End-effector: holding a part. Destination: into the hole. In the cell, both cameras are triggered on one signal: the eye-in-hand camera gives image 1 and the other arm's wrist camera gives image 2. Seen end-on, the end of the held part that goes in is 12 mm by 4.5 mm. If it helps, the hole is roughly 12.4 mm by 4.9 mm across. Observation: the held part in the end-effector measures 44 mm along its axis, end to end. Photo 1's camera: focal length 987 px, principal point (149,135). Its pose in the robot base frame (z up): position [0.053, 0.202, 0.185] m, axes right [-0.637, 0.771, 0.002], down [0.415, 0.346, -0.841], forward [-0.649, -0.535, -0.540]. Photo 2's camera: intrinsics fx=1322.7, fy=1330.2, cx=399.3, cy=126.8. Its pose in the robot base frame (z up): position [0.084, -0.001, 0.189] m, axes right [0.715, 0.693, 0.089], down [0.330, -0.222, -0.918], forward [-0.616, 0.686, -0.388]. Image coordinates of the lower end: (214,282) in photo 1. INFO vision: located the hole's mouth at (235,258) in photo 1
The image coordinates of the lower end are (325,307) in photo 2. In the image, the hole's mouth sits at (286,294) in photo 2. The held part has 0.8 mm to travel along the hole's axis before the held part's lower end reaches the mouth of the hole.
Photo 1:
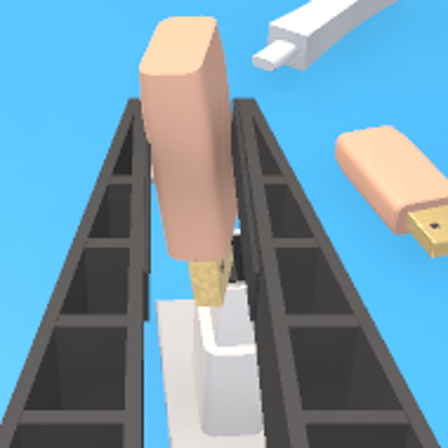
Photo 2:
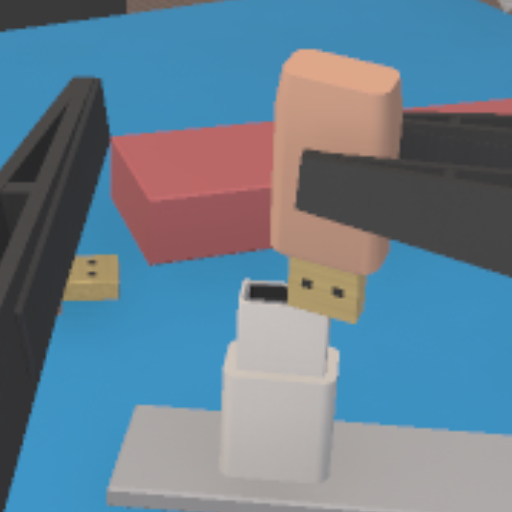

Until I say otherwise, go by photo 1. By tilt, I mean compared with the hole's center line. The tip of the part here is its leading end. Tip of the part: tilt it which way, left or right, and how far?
8.6° to the left
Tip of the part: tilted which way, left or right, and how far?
8.6° to the right
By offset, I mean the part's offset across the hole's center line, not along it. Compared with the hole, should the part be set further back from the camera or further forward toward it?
Further back
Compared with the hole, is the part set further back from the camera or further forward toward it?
Further forward
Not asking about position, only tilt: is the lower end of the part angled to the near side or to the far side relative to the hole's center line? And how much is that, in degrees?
1.3° to the far side
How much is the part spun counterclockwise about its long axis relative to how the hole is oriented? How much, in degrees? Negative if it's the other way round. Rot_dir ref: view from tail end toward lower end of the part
-16.6
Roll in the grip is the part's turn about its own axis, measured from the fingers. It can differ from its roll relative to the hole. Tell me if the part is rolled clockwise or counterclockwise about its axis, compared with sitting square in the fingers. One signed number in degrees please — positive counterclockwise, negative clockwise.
-12.6
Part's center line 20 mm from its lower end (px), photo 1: (199,184)
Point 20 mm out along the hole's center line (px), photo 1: (242,160)
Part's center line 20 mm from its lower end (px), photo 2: (332,207)
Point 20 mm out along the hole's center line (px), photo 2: (293,186)
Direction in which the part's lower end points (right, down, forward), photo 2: [-0.08, 0.85, 0.52]
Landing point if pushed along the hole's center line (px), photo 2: (325,311)
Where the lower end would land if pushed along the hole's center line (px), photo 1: (214,285)
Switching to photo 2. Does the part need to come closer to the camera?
No.
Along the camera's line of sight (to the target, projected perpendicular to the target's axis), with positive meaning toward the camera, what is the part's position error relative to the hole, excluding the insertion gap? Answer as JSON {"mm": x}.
{"mm": 4.7}
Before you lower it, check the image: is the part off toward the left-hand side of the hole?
No
